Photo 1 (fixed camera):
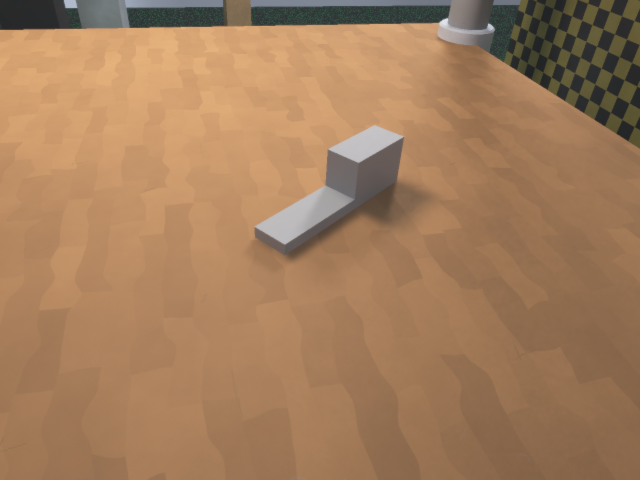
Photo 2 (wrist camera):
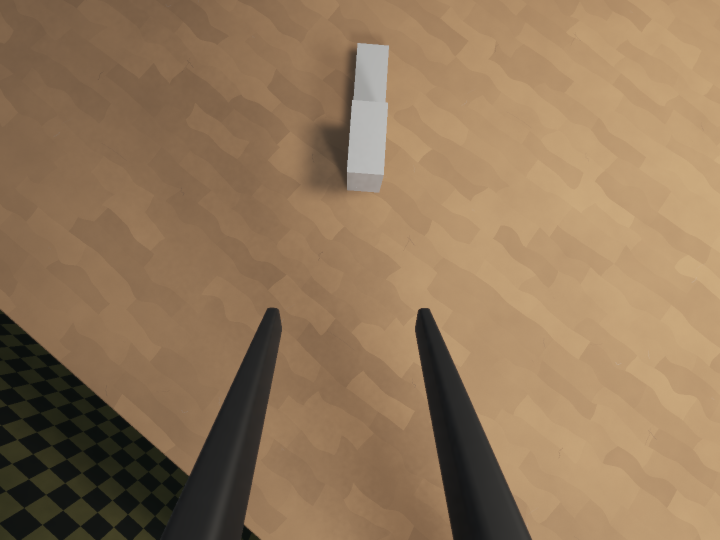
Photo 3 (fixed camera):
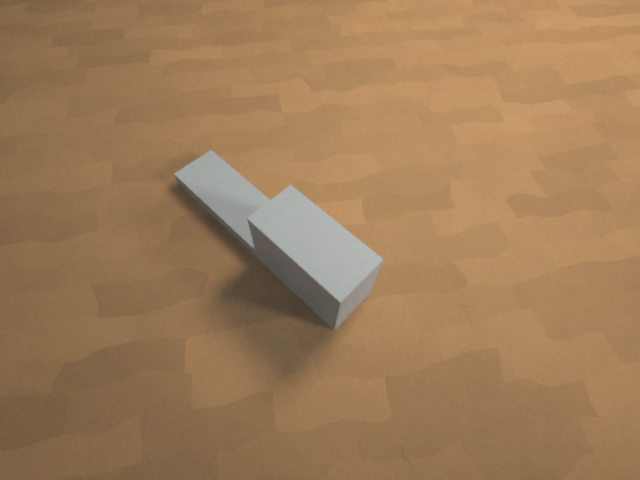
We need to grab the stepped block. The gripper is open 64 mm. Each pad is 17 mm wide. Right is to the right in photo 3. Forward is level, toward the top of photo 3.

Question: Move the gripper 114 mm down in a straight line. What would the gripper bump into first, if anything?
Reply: Nothing
